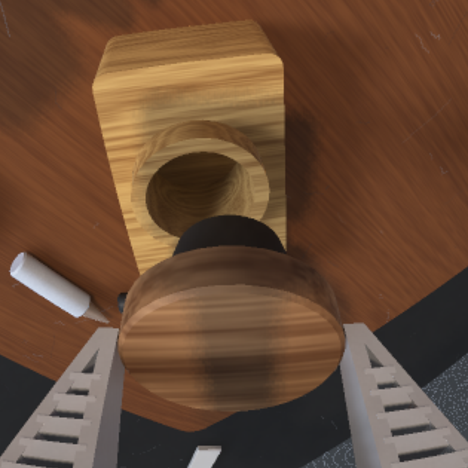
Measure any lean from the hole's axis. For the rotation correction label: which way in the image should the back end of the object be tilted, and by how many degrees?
Right, 7°

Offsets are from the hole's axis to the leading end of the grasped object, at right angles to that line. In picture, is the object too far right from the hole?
Yes

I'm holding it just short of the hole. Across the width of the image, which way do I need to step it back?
To the left.

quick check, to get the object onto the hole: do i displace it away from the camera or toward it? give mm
away from the camera, 5.5 mm
